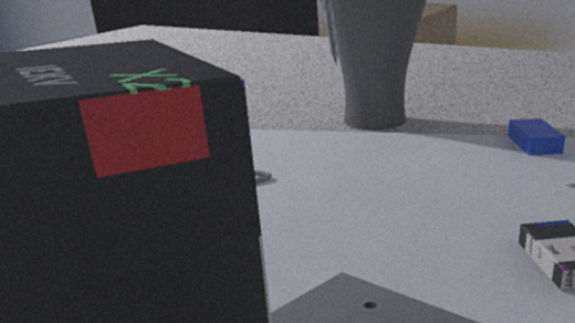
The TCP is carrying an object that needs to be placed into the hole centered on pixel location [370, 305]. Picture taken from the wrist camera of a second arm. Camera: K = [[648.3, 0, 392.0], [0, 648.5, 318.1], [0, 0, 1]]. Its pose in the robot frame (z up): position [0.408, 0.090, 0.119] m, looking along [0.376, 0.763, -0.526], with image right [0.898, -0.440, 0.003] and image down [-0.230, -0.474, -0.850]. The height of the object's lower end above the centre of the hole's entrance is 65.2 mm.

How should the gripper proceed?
Swing the object's upper end 6° right and 7° to the near side, pivoting on its tip. Move the object 8.1 mm right and 30.9 mm to the near side. Then guide it straight in.

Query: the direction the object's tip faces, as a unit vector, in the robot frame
[0.05, -0.16, -0.99]

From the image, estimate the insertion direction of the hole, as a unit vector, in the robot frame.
[0.00, 0.00, -1.00]

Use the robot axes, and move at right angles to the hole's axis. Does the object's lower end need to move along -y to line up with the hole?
yes
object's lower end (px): (336, 64)
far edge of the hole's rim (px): (369, 301)
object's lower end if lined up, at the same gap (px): (366, 87)
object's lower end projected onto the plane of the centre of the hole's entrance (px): (344, 261)
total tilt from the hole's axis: 9°
